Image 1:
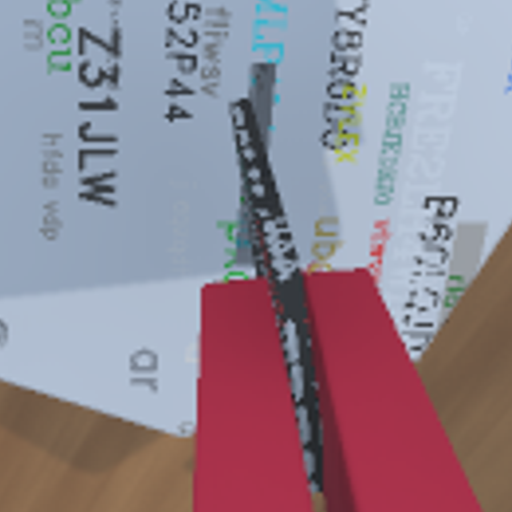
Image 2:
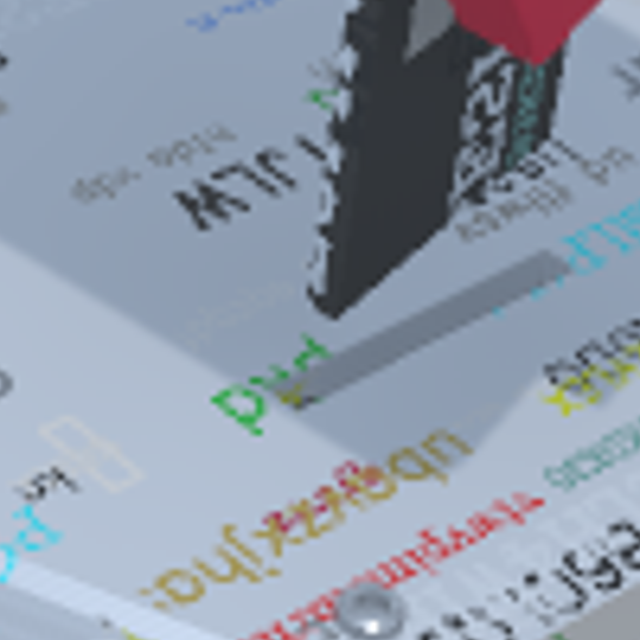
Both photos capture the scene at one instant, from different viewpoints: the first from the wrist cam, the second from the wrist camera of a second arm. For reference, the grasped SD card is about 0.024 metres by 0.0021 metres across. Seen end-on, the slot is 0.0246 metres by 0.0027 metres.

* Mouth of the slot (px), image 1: [254, 169]
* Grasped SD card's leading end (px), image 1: [254, 201]
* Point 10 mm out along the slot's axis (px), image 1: [266, 212]
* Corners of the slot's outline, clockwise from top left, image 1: [251, 63], [276, 63], [257, 265], [234, 265]
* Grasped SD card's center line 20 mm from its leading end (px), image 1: [283, 310]
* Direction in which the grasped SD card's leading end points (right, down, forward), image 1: [-0.12, -0.58, 0.81]
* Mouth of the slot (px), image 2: [425, 327]
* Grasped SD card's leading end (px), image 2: [431, 221]
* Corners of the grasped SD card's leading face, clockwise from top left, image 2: [305, 308], [521, 125], [549, 139], [334, 324]
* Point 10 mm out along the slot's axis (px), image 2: [448, 197]
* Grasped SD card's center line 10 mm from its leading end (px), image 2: [452, 89]
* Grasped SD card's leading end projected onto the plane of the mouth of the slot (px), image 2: [414, 319]
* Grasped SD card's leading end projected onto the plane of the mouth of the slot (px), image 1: [246, 169]
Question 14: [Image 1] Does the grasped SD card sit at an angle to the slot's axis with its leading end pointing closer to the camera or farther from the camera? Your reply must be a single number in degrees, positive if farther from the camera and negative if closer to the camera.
-2.0
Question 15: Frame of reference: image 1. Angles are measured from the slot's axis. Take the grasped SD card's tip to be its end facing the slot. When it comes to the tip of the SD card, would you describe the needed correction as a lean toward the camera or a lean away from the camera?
Away
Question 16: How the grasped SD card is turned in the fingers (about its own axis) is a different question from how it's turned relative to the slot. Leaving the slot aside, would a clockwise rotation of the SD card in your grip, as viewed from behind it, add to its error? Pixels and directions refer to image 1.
No
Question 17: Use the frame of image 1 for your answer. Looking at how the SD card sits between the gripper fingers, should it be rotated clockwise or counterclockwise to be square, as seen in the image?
Clockwise
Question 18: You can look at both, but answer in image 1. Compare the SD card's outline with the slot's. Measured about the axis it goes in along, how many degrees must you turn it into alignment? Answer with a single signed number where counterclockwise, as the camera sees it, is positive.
-12.3 degrees
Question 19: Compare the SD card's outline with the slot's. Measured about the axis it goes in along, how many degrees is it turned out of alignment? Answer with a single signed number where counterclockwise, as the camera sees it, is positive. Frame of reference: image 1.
+12.3 degrees
